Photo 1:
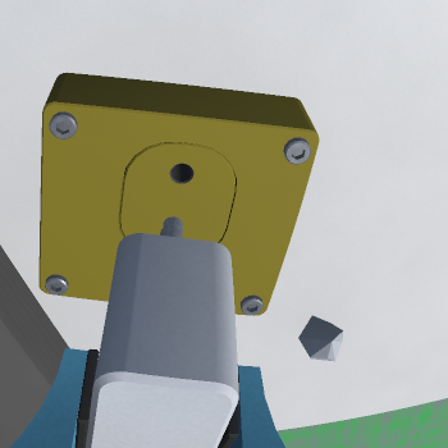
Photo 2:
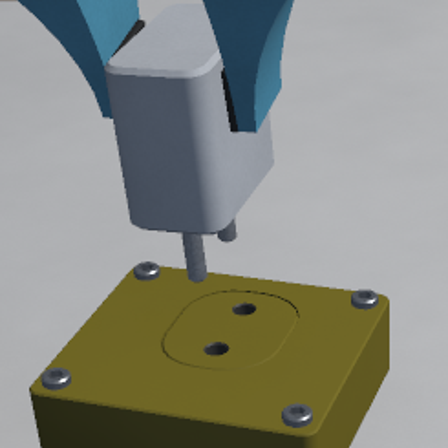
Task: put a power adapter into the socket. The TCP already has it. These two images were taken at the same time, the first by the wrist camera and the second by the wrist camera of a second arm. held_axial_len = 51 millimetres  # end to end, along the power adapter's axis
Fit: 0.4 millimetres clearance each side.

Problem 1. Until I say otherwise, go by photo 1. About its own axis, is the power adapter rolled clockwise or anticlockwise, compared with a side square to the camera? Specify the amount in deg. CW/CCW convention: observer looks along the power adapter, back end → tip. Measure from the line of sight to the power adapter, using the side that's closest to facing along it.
clockwise, 6 degrees
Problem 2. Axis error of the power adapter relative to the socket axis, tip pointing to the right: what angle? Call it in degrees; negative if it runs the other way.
2
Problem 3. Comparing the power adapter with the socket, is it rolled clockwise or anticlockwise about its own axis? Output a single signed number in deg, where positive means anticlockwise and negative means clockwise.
0
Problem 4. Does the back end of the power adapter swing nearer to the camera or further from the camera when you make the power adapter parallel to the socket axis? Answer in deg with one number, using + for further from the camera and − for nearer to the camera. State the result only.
-1
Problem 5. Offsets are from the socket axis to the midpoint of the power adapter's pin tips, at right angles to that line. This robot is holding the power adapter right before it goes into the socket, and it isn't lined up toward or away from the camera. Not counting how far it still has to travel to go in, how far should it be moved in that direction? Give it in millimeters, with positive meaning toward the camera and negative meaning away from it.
+1.1 mm
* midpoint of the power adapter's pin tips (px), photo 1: [167, 255]
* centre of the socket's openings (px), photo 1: [176, 204]
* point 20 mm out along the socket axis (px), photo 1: [177, 253]
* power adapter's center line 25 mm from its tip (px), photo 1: [161, 335]
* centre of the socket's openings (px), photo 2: [230, 328]
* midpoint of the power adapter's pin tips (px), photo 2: [213, 258]
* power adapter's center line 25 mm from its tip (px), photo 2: [199, 155]
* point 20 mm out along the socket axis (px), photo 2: [223, 252]
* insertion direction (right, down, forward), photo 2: [0.03, 0.77, 0.64]
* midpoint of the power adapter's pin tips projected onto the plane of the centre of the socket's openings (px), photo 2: [219, 330]
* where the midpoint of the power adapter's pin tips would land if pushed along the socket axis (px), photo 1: [167, 208]
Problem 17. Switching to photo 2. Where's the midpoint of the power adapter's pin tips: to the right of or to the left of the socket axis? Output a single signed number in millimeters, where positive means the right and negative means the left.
-2.6
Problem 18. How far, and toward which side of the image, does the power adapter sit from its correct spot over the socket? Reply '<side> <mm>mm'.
left 2.6mm
